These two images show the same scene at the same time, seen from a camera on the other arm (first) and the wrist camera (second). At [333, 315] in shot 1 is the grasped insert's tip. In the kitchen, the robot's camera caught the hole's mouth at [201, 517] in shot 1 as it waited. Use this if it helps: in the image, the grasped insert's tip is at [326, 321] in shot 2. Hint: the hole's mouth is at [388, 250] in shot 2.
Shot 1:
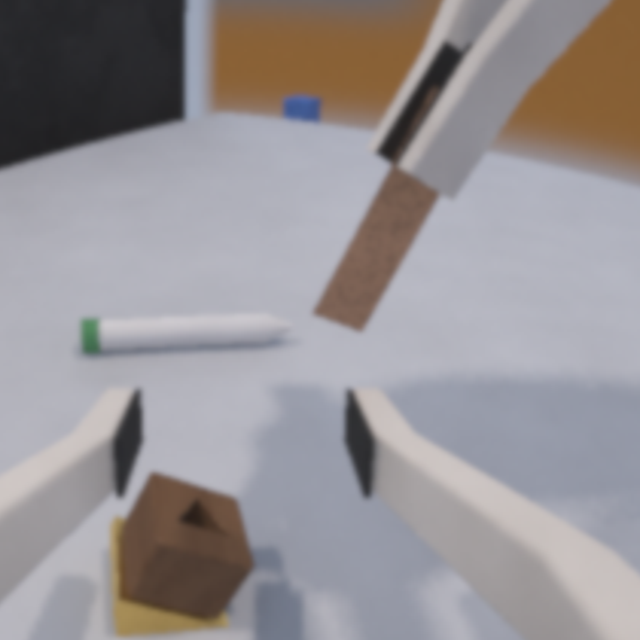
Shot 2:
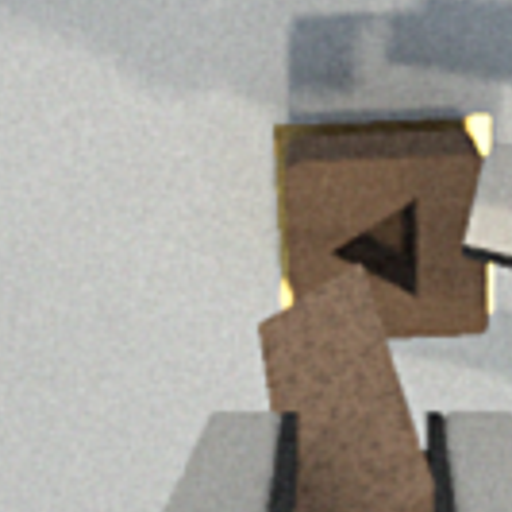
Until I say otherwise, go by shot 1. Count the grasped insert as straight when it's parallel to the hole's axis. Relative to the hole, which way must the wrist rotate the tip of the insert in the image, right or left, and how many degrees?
Left, 2 degrees
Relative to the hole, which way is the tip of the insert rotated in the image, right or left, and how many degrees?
Right, 2 degrees
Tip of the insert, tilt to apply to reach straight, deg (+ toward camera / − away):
6°
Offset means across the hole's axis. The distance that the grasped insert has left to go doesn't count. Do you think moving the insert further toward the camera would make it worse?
No
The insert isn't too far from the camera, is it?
Yes, it is.
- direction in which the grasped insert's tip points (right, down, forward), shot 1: [-0.40, 0.76, 0.51]
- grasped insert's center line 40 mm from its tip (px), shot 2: [363, 470]
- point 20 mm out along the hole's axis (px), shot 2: [393, 284]
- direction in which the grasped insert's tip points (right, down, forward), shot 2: [-0.10, -0.44, 0.89]
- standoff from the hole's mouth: 60.6 mm
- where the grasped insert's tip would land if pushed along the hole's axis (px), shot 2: [324, 208]
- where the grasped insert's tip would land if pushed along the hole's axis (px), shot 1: [218, 503]
